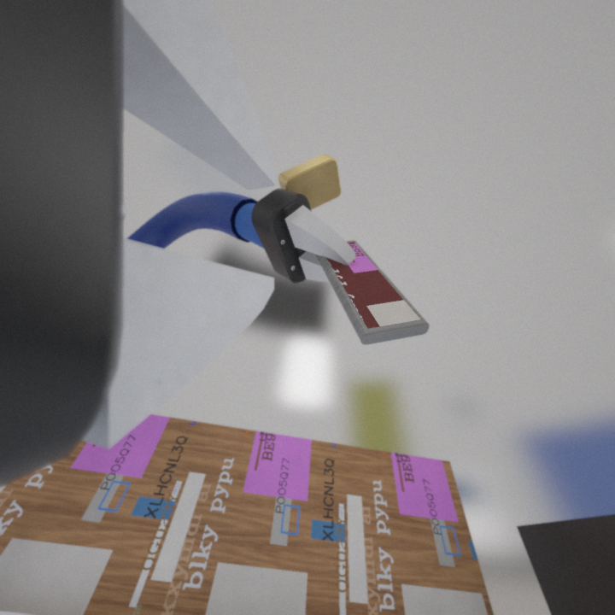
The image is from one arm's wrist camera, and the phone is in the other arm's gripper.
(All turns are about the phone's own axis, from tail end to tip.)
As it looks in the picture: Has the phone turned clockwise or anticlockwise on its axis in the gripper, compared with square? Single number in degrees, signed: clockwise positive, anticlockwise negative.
+16
